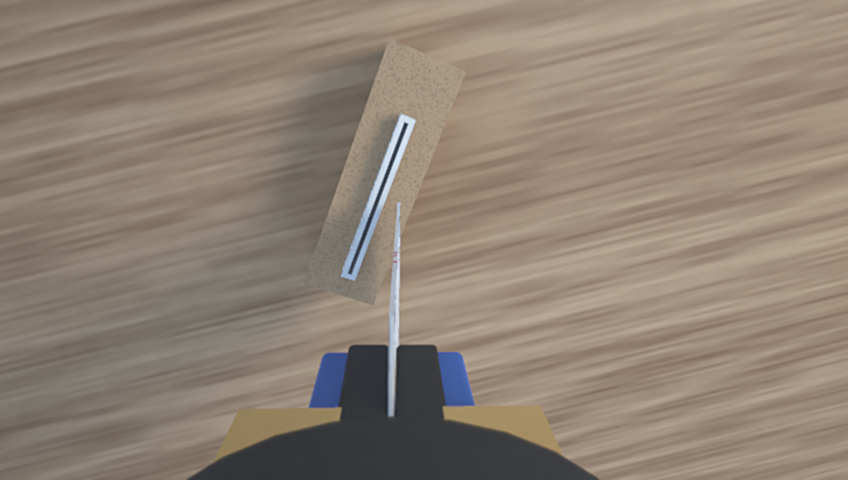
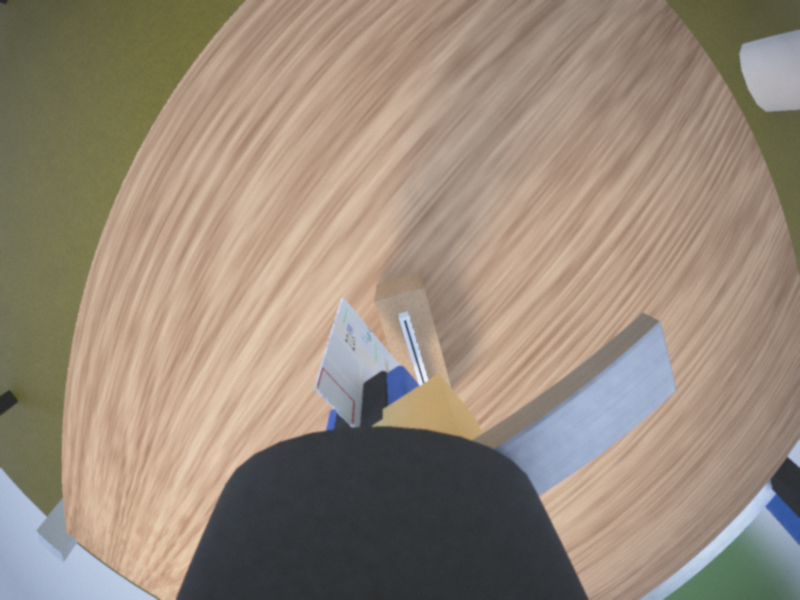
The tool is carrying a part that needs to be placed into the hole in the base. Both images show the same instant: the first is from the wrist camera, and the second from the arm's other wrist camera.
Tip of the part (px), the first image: (398, 279)
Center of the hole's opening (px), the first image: (376, 201)
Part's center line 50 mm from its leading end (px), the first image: (394, 352)
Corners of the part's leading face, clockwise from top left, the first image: (397, 206), (400, 206), (398, 345), (396, 345)
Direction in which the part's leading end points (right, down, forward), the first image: [-0.03, -0.29, 0.96]
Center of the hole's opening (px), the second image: (418, 367)
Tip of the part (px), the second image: (376, 338)
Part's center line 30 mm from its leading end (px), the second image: (377, 365)
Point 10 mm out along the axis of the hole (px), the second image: (420, 376)
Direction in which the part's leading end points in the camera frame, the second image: [-0.08, -0.29, 0.95]
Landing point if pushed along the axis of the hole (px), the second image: (376, 337)
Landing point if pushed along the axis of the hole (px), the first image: (397, 276)
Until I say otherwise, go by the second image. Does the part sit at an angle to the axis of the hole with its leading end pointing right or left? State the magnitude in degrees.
Left, 3°
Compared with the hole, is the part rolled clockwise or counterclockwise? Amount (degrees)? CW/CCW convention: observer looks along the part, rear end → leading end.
Counterclockwise, 20°
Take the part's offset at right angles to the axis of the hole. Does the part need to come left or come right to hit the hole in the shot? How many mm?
Right, 21 mm
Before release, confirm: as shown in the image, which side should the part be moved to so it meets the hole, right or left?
Right
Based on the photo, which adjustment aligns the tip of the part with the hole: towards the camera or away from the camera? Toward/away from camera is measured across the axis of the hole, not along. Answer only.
Away
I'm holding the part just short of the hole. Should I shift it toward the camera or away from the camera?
I should shift it away from the camera.
